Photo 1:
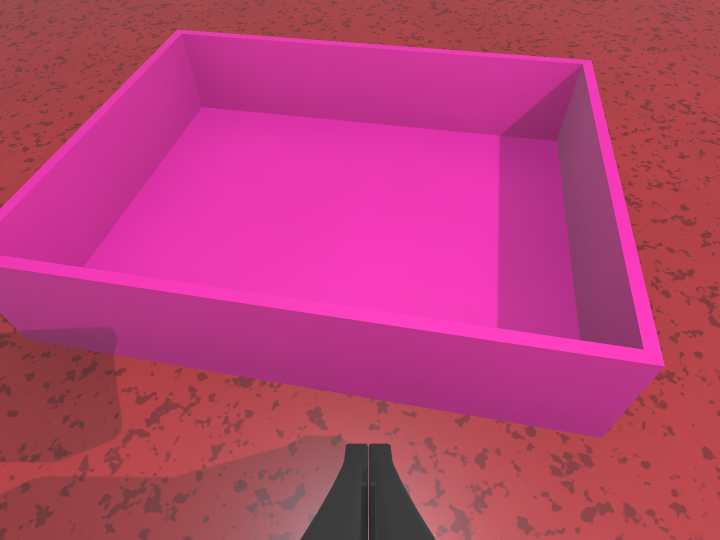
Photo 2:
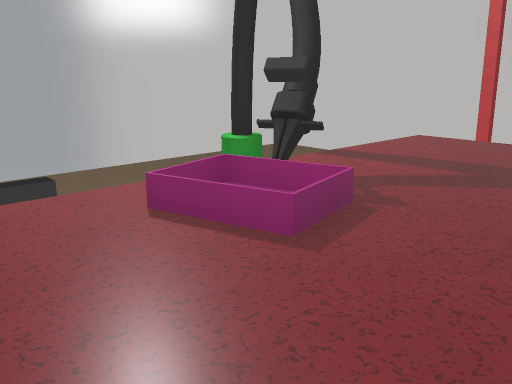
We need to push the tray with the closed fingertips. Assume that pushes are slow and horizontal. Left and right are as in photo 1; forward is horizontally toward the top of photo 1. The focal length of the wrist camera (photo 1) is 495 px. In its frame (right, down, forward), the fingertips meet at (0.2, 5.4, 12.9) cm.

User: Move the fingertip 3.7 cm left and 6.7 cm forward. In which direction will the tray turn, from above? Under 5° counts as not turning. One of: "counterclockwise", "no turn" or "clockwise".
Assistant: clockwise
